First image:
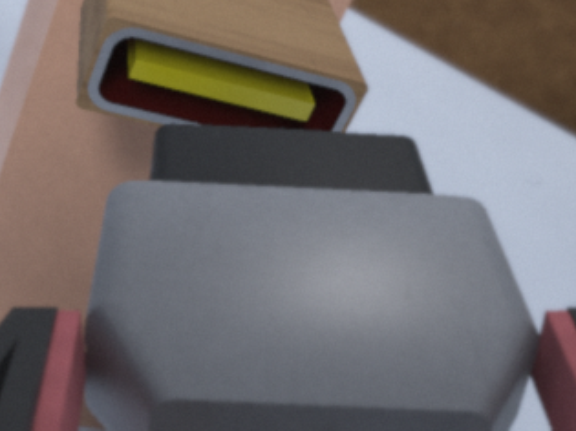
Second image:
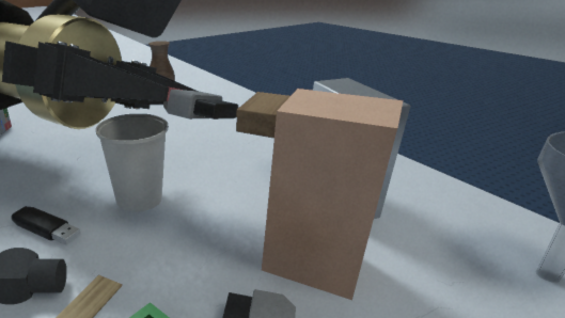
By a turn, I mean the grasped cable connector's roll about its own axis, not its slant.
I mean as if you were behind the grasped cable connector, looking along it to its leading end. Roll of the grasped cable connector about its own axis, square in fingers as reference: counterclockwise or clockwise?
Clockwise

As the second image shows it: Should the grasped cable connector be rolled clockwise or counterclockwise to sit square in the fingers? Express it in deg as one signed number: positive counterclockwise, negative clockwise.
-3
